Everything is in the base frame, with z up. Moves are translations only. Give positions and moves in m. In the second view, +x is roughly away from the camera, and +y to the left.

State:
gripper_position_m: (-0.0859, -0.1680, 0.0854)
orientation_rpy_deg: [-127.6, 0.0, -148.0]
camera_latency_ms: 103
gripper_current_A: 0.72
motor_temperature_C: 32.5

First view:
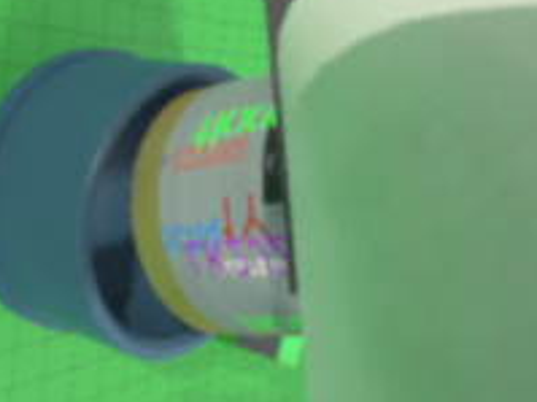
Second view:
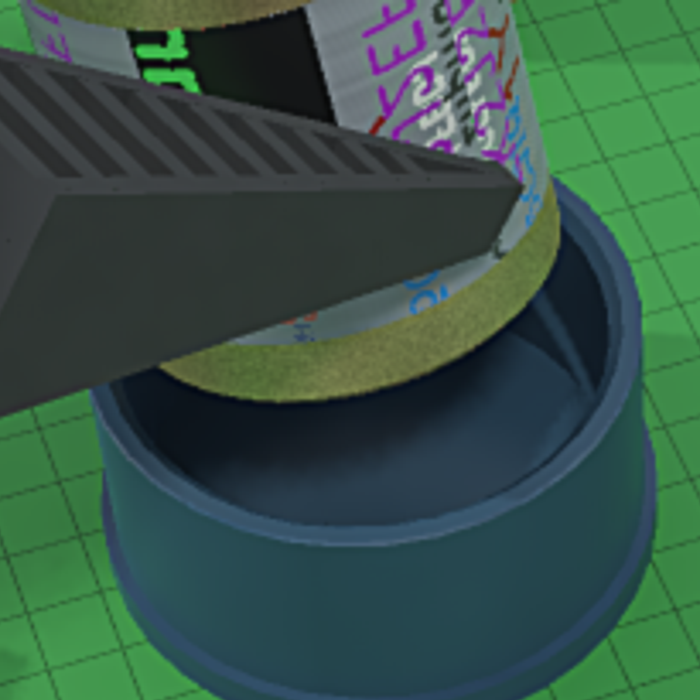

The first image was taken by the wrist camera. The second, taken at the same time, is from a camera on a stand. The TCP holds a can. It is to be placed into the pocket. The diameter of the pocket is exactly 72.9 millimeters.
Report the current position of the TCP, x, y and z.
(-0.0859, -0.1680, 0.0854)
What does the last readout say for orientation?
[-127.6, 0.0, -148.0]
